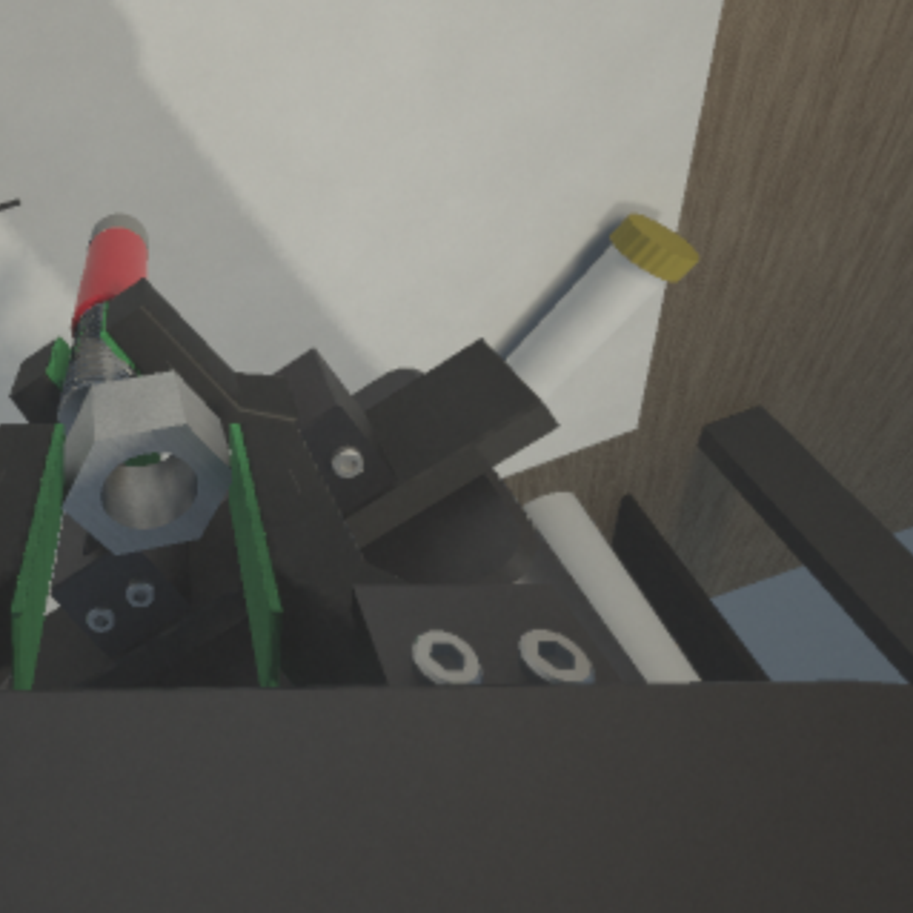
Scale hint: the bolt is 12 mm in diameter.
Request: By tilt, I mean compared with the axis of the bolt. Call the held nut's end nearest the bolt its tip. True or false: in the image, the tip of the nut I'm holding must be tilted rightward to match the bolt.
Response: True

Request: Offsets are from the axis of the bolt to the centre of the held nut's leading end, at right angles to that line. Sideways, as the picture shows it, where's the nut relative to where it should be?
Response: Too far right

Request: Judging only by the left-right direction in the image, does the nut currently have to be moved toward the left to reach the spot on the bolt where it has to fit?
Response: Yes

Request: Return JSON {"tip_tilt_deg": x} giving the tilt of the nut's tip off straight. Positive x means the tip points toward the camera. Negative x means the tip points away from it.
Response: {"tip_tilt_deg": 6}
